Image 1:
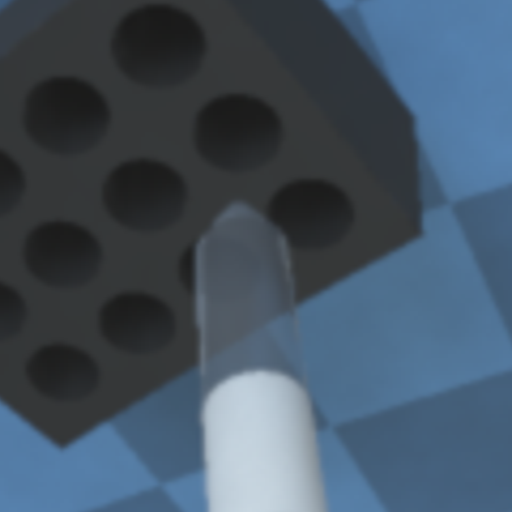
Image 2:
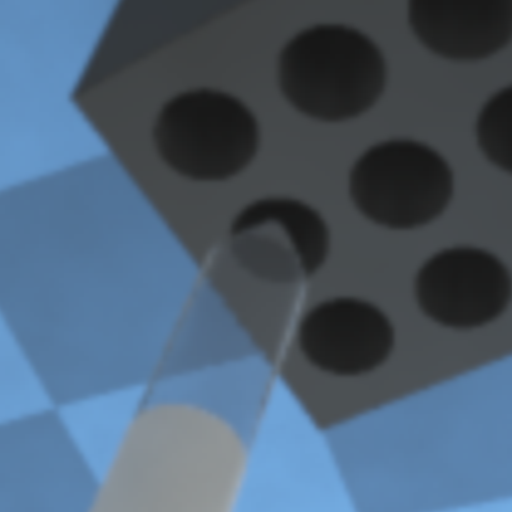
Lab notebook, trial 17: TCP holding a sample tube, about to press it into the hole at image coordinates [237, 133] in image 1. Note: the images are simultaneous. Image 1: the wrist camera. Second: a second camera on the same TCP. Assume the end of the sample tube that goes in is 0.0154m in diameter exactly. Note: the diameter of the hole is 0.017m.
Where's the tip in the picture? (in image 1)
(238, 211)

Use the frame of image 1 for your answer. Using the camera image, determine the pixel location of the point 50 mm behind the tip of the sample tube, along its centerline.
(255, 391)

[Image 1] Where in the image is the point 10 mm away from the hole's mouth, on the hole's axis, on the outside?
(232, 160)

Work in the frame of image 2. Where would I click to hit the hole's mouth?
(279, 240)

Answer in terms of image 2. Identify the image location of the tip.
(273, 232)

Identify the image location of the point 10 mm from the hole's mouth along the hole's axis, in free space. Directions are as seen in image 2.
(275, 271)

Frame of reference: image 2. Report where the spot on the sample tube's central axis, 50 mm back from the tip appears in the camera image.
(194, 429)

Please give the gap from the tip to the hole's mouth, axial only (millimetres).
12.9 mm

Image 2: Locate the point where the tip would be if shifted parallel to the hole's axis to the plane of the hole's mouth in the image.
(278, 194)

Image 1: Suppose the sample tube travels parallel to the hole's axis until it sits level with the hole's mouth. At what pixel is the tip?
(244, 174)

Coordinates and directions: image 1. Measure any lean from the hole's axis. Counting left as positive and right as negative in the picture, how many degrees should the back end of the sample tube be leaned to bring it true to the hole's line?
7°

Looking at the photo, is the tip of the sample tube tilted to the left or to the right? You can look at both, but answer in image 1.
To the left.

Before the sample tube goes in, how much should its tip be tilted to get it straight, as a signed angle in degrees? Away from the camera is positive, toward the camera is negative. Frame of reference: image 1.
-2°

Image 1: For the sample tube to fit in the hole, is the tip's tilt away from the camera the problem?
Yes

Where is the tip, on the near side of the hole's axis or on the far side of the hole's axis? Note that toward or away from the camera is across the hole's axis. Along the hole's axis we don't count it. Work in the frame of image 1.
Far side

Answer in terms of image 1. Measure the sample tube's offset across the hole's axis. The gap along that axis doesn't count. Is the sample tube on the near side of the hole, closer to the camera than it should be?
No

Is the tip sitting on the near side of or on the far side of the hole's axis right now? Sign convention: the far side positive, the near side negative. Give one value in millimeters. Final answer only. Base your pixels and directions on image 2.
-8.9

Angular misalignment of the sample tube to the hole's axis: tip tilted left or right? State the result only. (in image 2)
Right
